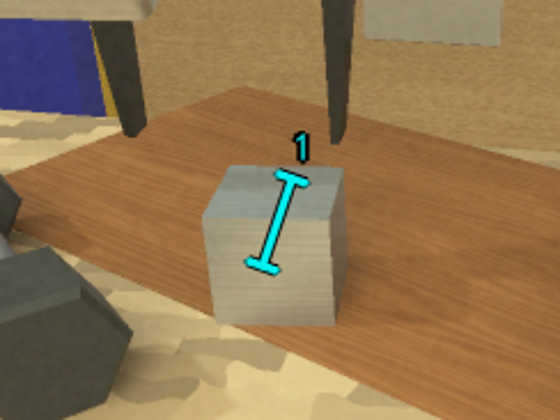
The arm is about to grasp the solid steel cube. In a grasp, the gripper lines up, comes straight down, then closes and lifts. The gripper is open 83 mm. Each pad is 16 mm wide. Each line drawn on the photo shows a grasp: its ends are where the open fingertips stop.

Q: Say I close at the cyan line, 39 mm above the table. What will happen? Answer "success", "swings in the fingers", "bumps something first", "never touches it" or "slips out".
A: success
